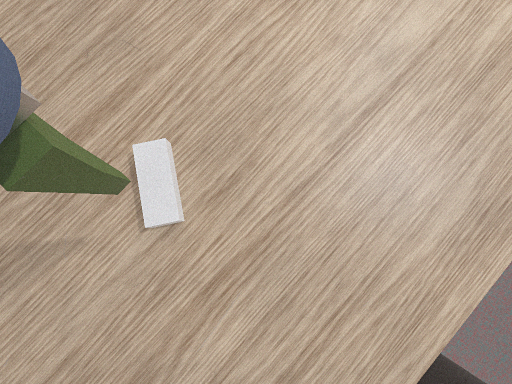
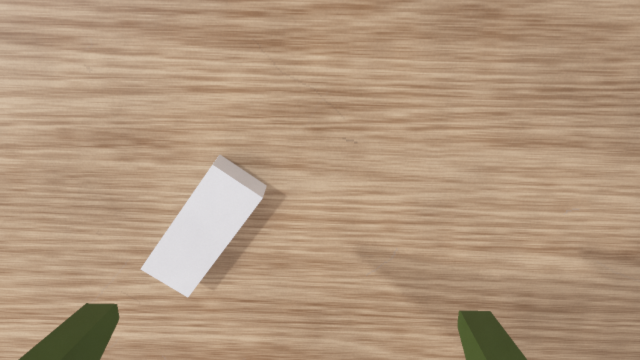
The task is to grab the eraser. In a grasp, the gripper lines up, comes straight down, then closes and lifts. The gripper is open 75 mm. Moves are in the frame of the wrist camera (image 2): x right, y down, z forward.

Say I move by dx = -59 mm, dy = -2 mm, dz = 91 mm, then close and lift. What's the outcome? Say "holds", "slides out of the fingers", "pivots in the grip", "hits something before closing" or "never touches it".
holds

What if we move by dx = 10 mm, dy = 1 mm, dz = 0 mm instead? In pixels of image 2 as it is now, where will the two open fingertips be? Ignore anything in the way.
(164, 314) and (504, 320)

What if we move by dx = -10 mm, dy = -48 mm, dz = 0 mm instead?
(71, 94) and (410, 96)

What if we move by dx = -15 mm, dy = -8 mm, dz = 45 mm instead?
(128, 247) and (369, 251)

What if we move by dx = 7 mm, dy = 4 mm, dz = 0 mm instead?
(152, 329) and (492, 336)

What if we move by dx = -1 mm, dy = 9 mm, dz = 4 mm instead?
(119, 345) and (447, 352)

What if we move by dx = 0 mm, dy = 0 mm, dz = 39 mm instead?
(169, 277) and (422, 281)

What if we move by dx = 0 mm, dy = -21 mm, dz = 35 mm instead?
(165, 208) and (425, 212)
